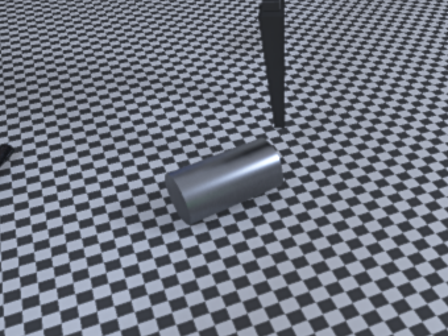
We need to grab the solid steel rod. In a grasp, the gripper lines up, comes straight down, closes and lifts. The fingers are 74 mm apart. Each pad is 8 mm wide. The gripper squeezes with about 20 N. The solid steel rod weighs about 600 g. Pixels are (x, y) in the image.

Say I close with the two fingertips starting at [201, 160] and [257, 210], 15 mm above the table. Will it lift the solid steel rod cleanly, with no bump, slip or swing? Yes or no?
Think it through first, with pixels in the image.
Way in: clear.
The fingers overlap it by 22 mm from their tips.
Width at the pads: 37 mm
Once gripped, the pads press on it head-on.
Weight: about 600 g
Center of mass: [225, 180], 2 mm horizontally from the middle of where it's gripped
The pads can hold that.
Answer: Yes
